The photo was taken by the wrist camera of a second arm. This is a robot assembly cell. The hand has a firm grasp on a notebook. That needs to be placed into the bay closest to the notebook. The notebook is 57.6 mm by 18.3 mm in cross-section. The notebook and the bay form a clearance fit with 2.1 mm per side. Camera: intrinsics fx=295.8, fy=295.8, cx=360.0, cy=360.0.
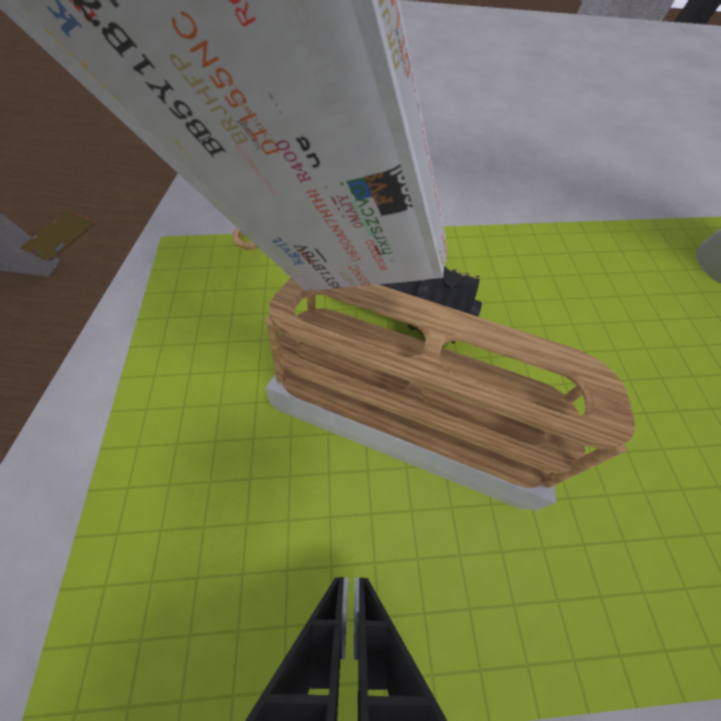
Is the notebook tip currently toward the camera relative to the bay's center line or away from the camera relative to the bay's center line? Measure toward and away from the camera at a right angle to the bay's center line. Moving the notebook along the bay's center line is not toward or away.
away

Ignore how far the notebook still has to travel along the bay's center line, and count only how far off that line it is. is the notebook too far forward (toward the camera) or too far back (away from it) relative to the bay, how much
too far back, 3 mm

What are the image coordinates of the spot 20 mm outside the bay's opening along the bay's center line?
(366, 283)

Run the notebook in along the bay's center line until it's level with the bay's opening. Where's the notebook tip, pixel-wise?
(362, 315)

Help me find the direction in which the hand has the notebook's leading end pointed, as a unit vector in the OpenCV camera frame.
[0.38, 0.30, 0.87]

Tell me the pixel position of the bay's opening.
(360, 319)

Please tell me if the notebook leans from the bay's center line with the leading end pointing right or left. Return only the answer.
right

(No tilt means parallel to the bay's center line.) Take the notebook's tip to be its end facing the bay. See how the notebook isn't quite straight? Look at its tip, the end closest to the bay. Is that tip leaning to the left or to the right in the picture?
Right

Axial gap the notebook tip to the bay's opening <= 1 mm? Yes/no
no

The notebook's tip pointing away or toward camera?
away

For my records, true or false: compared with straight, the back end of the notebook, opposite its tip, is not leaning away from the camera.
True

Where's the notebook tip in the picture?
(370, 265)

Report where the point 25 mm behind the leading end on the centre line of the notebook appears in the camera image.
(342, 220)

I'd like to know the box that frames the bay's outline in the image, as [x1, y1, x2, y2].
[294, 289, 427, 354]

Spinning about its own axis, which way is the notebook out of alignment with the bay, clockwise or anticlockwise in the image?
It's out anticlockwise.

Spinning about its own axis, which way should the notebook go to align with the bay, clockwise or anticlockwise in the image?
It should go clockwise.
